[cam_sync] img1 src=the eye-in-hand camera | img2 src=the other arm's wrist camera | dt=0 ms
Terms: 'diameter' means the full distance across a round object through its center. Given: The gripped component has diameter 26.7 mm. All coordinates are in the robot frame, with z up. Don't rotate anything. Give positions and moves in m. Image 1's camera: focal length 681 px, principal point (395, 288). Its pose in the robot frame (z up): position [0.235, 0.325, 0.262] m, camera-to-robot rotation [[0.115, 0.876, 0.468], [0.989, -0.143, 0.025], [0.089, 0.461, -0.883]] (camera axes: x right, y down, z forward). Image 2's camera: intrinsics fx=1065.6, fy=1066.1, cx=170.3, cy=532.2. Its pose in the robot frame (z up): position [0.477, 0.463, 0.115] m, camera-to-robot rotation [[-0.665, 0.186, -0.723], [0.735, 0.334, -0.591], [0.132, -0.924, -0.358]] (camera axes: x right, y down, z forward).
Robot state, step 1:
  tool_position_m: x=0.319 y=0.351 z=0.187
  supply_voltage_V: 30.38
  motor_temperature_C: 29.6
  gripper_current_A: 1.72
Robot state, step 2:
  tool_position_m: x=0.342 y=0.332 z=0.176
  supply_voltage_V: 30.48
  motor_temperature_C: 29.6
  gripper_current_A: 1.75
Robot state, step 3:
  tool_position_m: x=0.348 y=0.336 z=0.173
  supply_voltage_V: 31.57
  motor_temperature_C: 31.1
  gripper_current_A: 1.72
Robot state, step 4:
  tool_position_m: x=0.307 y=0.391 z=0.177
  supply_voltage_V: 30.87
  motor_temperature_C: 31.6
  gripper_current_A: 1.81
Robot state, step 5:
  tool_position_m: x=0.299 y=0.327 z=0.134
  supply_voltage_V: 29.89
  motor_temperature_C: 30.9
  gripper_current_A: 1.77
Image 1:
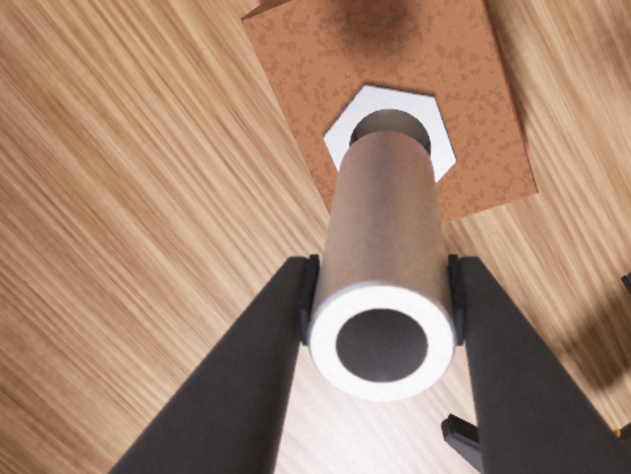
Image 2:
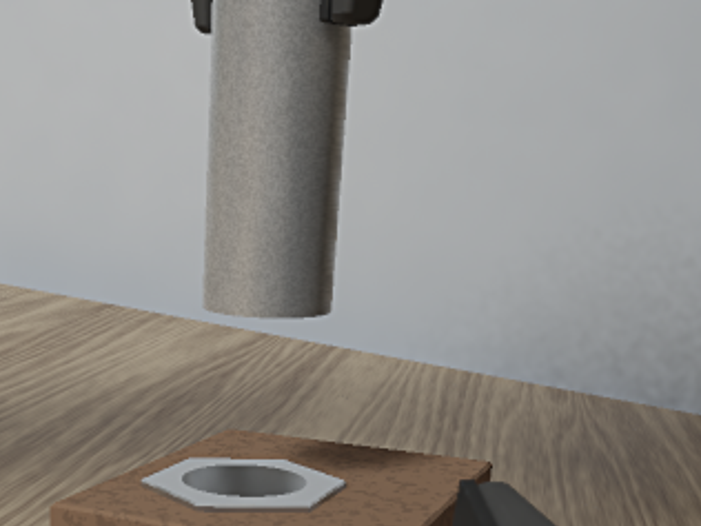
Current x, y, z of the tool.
x=0.299 y=0.327 z=0.134

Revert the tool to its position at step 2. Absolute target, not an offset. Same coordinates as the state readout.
x=0.342 y=0.332 z=0.176

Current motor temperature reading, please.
30.9 C

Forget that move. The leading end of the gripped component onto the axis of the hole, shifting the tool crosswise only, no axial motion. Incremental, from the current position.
x=0.004 y=-0.001 z=0.000
